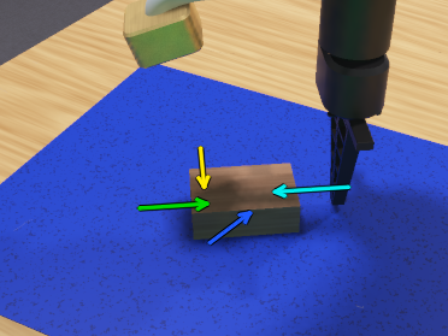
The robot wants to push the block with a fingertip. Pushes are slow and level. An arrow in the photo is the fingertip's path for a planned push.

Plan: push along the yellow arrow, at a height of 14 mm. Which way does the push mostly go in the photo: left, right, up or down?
down

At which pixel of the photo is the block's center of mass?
[243, 200]

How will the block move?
It slides, and turns counterclockwise by about 15° (seen from above).
